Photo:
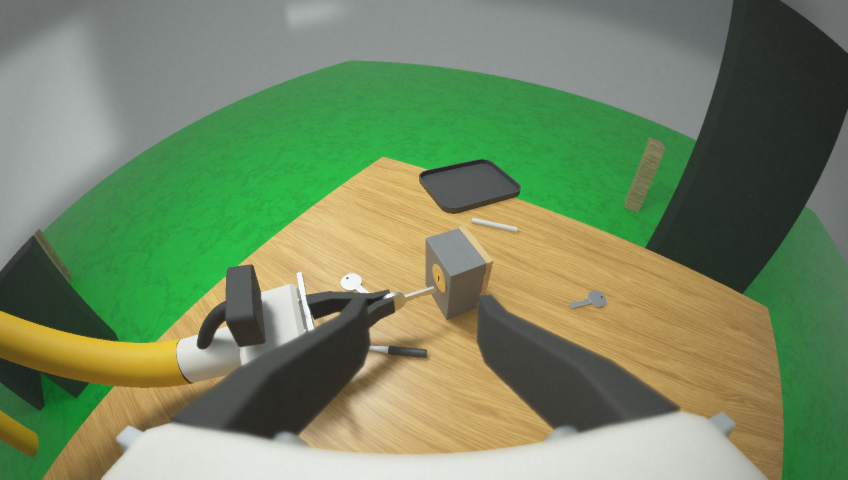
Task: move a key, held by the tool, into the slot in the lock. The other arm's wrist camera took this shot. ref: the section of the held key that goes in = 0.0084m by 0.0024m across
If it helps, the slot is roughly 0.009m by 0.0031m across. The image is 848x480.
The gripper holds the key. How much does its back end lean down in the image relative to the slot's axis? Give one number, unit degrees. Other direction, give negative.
-2

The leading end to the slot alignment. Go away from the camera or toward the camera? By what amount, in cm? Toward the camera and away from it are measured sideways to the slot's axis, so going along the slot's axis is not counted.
Unclear from this view: somewhere between 0.60 cm toward and 0.80 cm away. I'd look again from closer, or from another side.

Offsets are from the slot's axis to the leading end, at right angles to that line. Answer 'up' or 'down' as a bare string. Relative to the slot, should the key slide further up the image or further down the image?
up

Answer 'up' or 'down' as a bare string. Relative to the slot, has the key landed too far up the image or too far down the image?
down

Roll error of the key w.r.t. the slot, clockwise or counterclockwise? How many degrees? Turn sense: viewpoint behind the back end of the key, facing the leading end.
Unclear from this view: somewhere between 45° clockwise and 10° counterclockwise. A closer look or another angle would help.

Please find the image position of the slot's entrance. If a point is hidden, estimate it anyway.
x=438, y=278

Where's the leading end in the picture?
x=436, y=289

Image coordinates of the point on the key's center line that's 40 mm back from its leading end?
x=397, y=301

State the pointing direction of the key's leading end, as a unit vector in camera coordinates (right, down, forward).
[0.92, -0.25, 0.31]

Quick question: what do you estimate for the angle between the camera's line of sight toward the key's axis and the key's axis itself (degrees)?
72°

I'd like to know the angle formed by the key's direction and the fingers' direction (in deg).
2°

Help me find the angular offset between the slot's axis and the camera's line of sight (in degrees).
72°

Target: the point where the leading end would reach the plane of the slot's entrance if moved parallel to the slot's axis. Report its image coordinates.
x=442, y=286
